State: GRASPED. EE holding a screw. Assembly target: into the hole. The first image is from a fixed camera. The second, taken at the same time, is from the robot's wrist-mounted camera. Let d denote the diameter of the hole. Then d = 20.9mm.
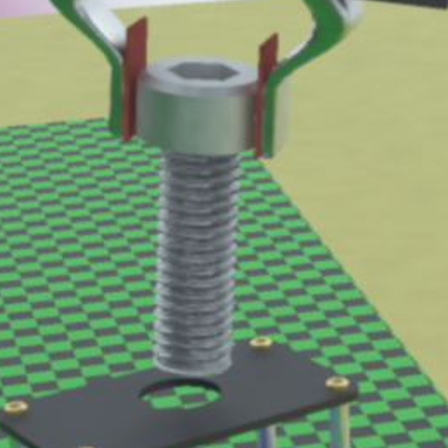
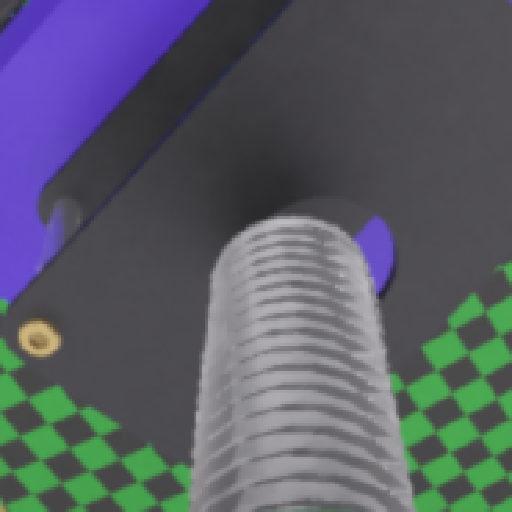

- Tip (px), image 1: (192, 363)
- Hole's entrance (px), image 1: (179, 393)
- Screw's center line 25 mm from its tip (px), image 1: (195, 269)
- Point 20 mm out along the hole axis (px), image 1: (174, 318)
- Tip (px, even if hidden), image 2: (292, 281)
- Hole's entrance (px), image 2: (321, 266)
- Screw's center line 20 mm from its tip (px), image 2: (295, 370)
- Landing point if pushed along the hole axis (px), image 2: (284, 248)
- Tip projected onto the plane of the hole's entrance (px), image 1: (194, 398)

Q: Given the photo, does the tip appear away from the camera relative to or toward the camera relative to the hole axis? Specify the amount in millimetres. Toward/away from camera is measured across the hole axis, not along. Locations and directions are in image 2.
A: 4.2 mm toward

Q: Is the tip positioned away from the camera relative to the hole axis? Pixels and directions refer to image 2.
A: No

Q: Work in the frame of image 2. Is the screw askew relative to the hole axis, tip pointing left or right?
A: Right

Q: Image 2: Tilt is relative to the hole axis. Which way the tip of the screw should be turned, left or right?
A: It should be turned to the left.

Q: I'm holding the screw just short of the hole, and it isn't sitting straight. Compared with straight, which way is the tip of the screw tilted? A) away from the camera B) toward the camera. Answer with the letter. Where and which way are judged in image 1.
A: A

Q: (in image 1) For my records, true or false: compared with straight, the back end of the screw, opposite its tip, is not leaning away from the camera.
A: True
